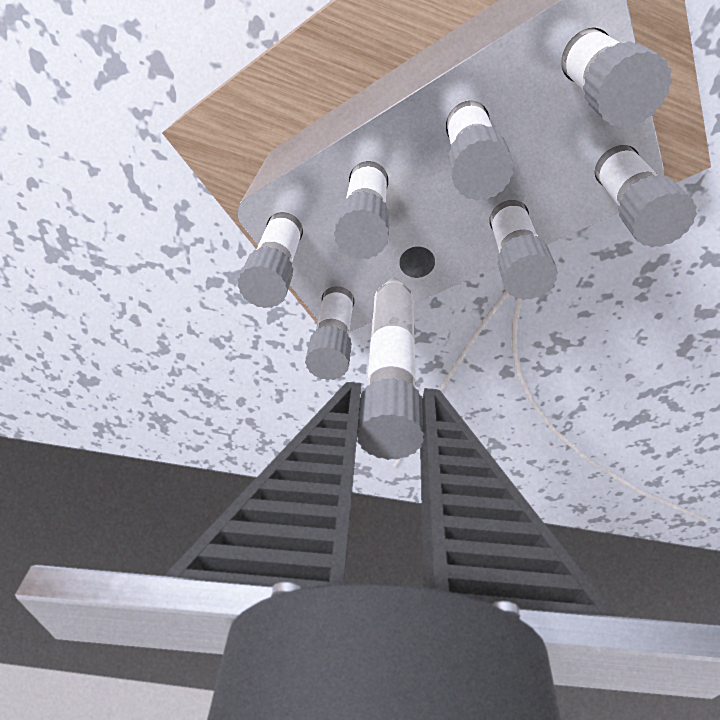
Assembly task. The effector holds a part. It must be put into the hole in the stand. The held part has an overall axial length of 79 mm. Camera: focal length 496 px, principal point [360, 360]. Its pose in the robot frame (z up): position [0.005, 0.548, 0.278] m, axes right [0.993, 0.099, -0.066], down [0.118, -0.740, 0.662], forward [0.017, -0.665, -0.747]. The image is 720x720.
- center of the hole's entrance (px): [417, 262]
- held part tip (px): [394, 281]
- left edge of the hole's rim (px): [399, 263]
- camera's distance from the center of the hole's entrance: 21.7 cm
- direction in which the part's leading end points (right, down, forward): [0.07, -0.63, 0.77]
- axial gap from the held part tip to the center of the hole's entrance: 26.4 mm
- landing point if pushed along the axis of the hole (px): [395, 247]
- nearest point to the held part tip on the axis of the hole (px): [418, 297]
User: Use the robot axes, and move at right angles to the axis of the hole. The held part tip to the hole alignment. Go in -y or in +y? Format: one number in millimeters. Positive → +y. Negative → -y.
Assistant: -5.9
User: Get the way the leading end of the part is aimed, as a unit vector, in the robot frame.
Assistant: [0.00, -0.04, -1.00]
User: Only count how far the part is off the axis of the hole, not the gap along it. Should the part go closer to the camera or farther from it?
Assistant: Farther
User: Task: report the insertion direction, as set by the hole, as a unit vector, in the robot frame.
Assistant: [0.00, 0.00, -1.00]
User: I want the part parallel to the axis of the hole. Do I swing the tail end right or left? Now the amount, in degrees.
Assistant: 0°
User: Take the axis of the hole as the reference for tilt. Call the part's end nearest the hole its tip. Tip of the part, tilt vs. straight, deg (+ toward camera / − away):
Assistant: -2°
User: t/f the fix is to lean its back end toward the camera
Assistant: false
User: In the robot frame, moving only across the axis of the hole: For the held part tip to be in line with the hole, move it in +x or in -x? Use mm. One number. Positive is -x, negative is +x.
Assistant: -10.4
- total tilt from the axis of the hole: 2°
